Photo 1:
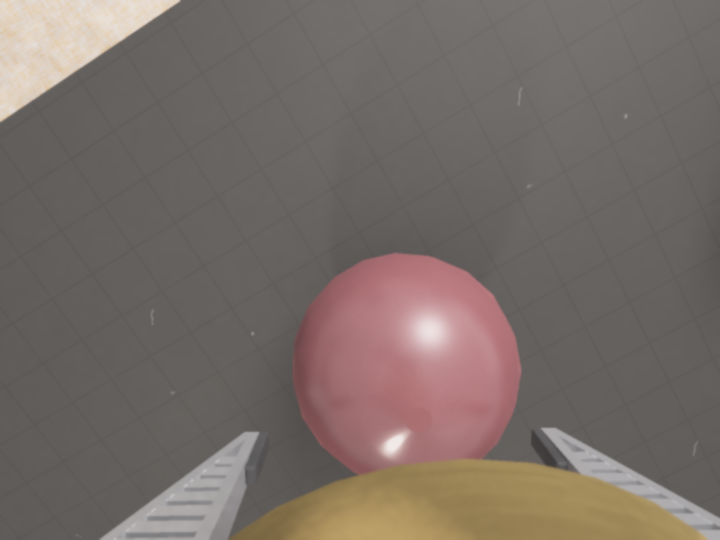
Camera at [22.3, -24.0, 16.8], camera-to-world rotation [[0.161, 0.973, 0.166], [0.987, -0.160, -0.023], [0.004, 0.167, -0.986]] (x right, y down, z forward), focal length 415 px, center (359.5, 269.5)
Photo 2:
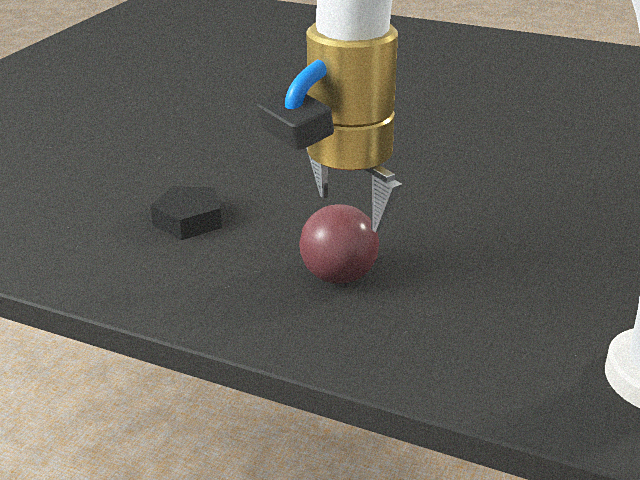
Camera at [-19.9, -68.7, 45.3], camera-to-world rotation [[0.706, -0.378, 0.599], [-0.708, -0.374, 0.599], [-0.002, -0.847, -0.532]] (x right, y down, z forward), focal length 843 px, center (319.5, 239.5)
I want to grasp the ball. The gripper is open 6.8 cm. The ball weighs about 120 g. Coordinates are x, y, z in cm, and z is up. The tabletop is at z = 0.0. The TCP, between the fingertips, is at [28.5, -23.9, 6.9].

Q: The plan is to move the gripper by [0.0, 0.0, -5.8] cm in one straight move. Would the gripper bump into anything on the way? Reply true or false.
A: true

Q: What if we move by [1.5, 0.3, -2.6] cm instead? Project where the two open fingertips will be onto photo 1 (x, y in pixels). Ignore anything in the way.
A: [303, 434] and [511, 431]

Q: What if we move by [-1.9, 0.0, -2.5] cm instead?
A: [273, 338] and [492, 335]
